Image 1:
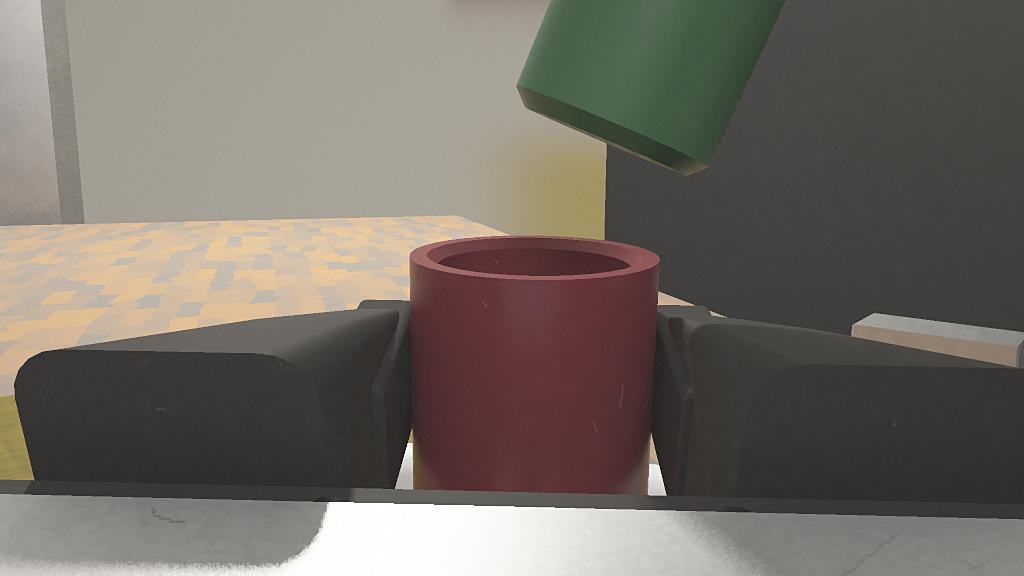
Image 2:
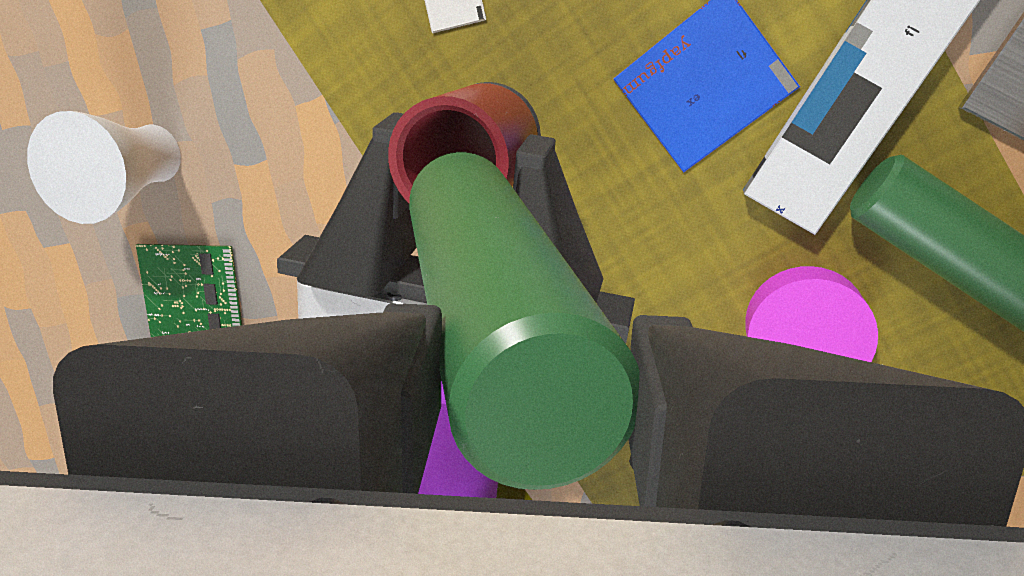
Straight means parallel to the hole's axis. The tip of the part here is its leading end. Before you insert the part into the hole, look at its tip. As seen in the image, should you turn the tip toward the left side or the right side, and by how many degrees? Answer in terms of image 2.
The right side, 22 degrees
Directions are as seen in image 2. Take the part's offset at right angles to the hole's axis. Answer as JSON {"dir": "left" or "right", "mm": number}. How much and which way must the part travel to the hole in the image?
{"dir": "left", "mm": 7.9}
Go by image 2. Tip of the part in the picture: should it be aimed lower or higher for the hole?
lower
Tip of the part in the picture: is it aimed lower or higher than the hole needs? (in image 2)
higher
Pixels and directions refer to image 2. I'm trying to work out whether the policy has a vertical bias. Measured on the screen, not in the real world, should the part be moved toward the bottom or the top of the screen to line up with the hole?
Top
